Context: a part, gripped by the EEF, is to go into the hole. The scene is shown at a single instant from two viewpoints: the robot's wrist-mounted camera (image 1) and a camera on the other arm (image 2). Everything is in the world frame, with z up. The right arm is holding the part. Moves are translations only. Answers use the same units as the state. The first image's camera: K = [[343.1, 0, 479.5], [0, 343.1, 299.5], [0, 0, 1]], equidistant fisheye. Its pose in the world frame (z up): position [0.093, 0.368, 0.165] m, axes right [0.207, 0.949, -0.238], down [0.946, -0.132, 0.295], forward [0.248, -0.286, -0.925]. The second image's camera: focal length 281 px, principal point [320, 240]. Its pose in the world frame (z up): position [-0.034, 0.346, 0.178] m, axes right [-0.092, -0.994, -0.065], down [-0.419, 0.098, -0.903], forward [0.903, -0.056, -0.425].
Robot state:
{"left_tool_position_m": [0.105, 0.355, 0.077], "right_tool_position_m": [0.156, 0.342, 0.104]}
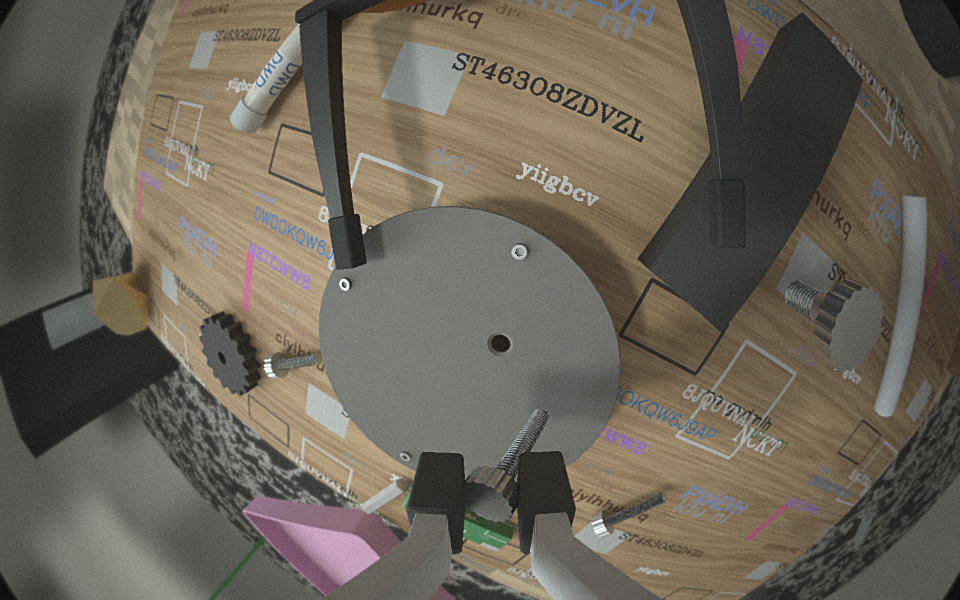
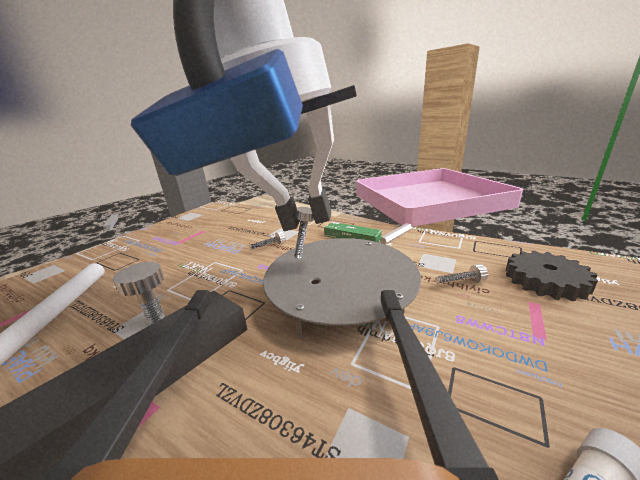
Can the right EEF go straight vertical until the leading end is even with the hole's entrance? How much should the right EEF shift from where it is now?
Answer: [0.000, 0.000, -0.009]
